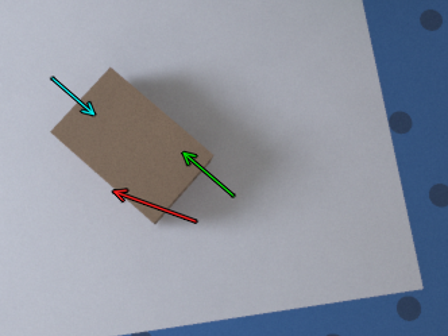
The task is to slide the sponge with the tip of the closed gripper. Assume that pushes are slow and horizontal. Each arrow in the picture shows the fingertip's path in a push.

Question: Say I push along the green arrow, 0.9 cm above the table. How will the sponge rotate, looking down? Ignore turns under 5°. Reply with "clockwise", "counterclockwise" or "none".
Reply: counterclockwise
